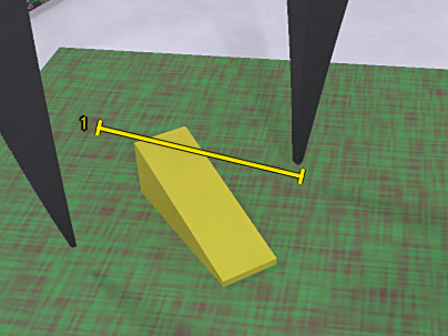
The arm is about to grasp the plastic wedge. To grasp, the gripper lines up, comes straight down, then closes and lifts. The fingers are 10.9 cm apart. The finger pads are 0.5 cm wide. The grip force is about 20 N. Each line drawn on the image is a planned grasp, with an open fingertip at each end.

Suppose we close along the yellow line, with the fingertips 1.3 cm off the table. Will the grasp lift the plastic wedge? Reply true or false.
false
